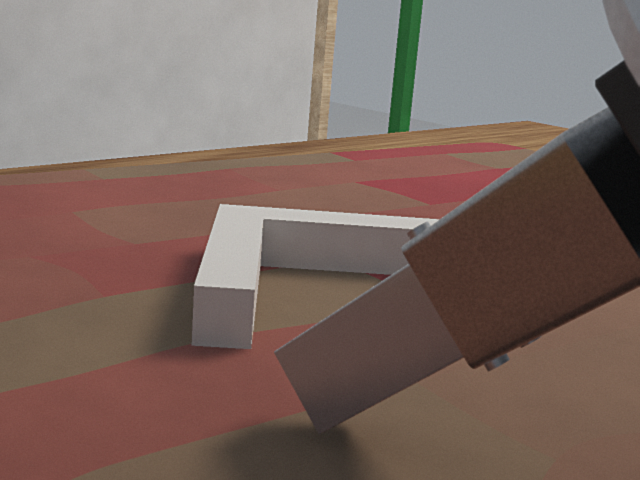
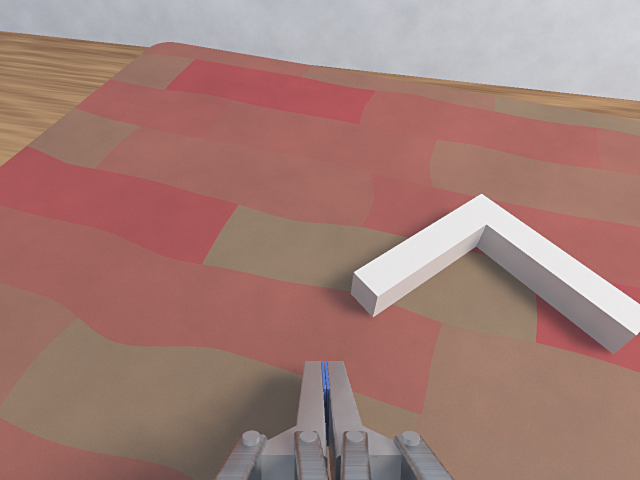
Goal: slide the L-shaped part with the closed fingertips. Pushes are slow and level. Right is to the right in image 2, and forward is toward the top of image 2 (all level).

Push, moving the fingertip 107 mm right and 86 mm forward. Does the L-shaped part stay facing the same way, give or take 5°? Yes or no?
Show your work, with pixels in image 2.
The push goes from [323, 386] to [520, 232].
In image 2, it goes mostly right.
The center of mass is at [487, 262].
The push's line passes through the center of mass.
Pushing right, through the center of mass, slides it with almost no turn.
Answer: Yes
